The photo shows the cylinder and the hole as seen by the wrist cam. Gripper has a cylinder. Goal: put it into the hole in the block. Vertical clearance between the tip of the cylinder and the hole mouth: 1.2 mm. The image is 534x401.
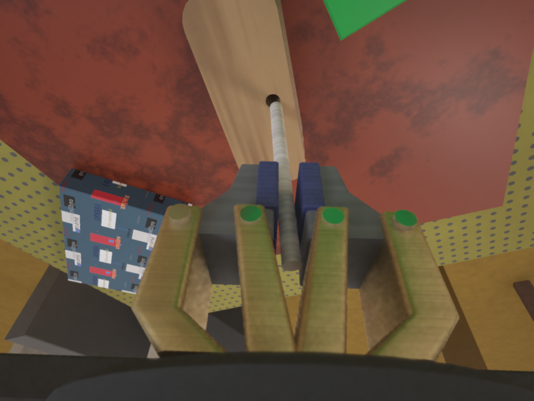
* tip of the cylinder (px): (276, 107)
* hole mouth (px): (272, 101)
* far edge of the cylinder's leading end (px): (275, 112)
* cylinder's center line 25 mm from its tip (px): (279, 146)
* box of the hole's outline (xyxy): [265, 94, 280, 107]
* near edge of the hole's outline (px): (273, 94)
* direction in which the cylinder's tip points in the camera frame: [-0.03, -0.74, 0.67]
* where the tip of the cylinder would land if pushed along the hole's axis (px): (276, 105)
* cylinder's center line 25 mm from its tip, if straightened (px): (275, 144)
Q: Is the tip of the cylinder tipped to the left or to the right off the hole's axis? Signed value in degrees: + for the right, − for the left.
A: -4
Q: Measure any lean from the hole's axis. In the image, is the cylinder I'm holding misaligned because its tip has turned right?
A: No
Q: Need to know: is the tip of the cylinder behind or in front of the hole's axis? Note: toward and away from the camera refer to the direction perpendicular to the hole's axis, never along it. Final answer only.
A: behind
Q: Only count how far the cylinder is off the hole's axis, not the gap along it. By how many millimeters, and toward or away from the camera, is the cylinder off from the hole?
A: 2.0 mm away from the camera.
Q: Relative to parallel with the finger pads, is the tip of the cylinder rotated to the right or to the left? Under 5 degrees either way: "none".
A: none
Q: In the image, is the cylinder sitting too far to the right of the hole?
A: Yes
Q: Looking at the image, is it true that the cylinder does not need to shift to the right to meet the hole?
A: Yes
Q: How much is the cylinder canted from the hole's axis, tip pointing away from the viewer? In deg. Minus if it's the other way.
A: -1
